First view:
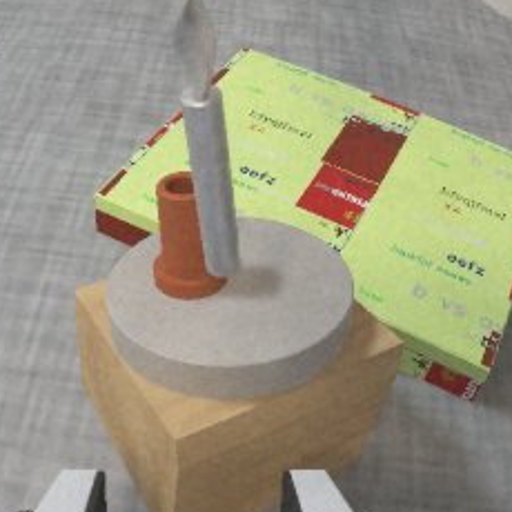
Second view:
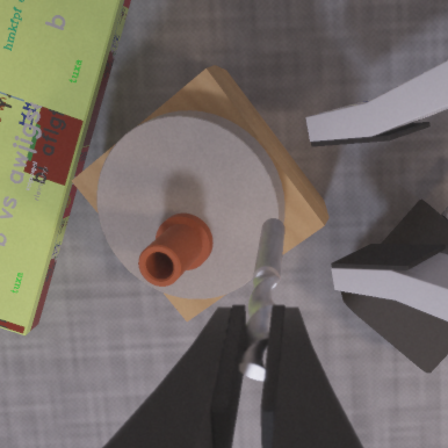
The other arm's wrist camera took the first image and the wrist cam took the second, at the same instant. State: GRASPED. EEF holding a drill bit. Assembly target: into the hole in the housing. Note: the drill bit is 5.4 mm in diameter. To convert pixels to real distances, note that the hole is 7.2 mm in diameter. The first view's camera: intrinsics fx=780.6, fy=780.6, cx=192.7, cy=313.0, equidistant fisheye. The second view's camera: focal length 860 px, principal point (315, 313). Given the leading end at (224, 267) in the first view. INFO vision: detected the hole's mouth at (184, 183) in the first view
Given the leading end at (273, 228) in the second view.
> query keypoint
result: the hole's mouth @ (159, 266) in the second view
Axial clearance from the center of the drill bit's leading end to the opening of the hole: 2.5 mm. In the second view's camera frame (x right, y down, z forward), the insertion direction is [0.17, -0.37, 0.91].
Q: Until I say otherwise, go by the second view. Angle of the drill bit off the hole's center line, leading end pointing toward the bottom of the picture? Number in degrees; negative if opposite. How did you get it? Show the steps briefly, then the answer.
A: Leading end at (273, 228)
50 mm back along its center line: (261, 319)
If it were straight, that would be at (213, 307)
The difference has a component of 10.3 px toward the bottom of the picture
At about 5.18 px/mm, that's 10.3 / 5.18 = 2.0 mm
Its tail end leans asin(2.0 / 50) = 2° that way, so its leading end points toward the top of the picture
So: -2
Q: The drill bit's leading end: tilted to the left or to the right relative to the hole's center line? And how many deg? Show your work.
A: Leading end at (273, 228)
50 mm back along its center line: (261, 319)
If it were straight, that would be at (213, 307)
The difference has a component of 46.2 px to the right
At about 5.44 px/mm, that's 46.2 / 5.44 = 8.5 mm
Its tail end leans asin(8.5 / 50) = 10° that way, so its leading end points to the left
So: left, 10°
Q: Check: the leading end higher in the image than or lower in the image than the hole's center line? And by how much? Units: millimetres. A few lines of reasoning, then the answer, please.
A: Leading end at (273, 228), hole at (159, 266)
Gap along the axis ≈ 2.5 mm
Pushed straight in, it lands at (275, 225)
Its miss has a component of 47.3 px toward the top of the picture
Scale that way ≈ 3.99 px/mm
Offset = 47.3 / 3.99 = 11.9 mm
So: higher, 11.9 mm
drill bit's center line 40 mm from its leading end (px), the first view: (191, 31)
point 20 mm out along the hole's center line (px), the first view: (177, 84)
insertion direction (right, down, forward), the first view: [0.05, 0.78, 0.62]
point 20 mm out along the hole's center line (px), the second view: (129, 295)
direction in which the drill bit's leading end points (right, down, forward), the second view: [0.00, -0.42, 0.91]
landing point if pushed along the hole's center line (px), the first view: (224, 280)
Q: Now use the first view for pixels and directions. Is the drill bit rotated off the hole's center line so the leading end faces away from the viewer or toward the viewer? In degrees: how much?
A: away, 9°
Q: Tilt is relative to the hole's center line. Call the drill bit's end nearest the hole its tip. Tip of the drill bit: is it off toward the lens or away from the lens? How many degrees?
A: Away from the lens, 9°
